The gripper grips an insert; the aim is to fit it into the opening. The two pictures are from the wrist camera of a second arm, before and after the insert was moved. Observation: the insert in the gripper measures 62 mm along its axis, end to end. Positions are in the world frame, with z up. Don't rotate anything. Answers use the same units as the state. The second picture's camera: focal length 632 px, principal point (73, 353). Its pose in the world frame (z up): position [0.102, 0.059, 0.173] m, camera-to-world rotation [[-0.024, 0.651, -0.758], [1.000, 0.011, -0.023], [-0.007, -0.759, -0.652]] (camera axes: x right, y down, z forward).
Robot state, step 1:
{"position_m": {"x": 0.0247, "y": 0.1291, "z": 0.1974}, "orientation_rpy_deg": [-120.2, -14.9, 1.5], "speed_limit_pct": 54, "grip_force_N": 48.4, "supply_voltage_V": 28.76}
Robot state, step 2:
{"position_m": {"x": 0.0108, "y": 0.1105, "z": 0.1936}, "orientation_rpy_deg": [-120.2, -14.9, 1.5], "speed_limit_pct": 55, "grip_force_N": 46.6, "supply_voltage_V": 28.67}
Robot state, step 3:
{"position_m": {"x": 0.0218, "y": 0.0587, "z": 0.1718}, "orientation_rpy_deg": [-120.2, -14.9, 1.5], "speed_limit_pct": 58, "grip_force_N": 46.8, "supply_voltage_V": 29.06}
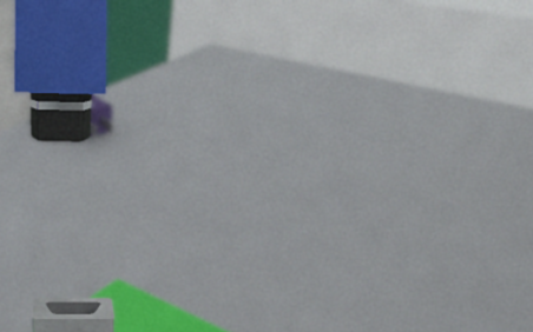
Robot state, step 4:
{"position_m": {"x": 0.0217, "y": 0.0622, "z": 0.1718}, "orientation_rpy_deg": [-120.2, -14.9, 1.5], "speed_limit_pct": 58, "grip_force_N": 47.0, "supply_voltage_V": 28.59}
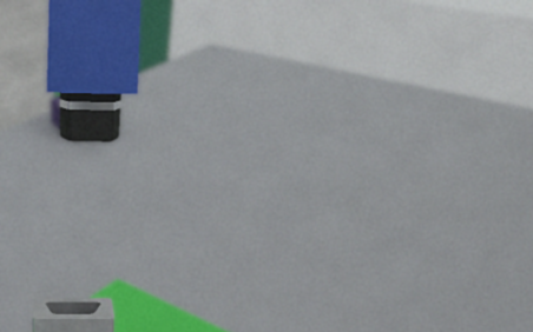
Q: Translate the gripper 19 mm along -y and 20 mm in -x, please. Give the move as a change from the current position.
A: {"x": -0.0200, "y": -0.0190, "z": 0.0000}

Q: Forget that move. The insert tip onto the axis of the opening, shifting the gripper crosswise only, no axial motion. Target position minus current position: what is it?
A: {"x": -0.0003, "y": -0.0020, "z": -0.0001}
